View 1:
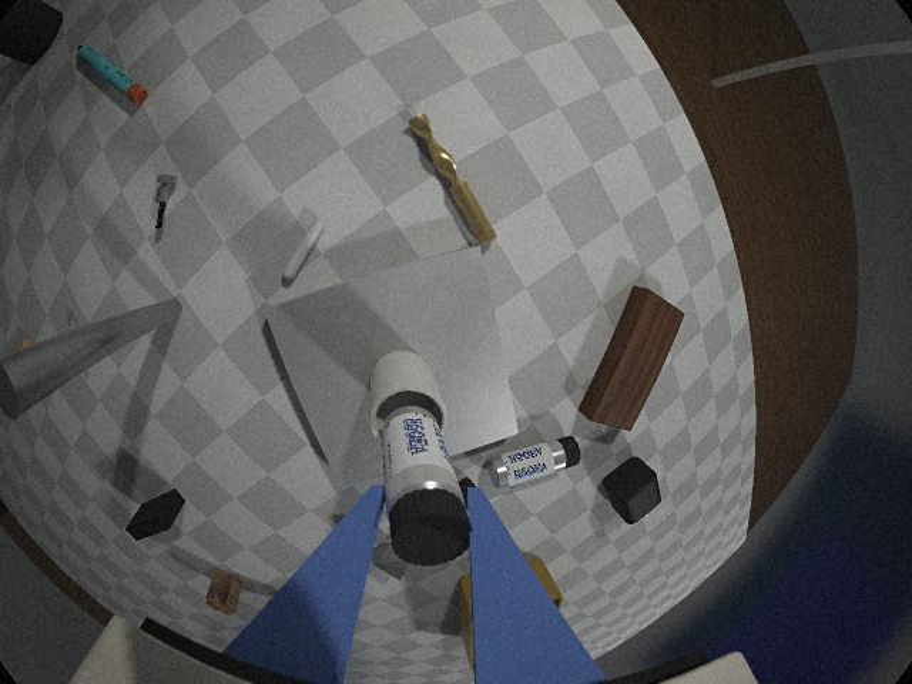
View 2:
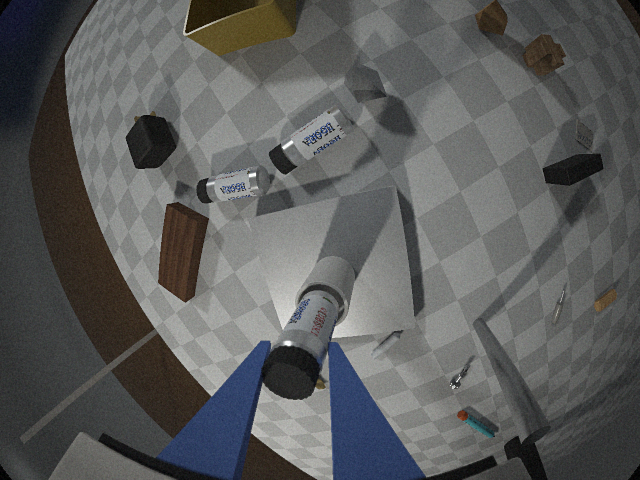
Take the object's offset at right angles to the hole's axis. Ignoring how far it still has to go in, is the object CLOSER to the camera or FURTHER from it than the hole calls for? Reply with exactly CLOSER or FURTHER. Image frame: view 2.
CLOSER

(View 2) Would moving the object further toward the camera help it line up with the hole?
No

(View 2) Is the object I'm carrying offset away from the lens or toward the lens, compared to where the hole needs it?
It's offset toward the lens.
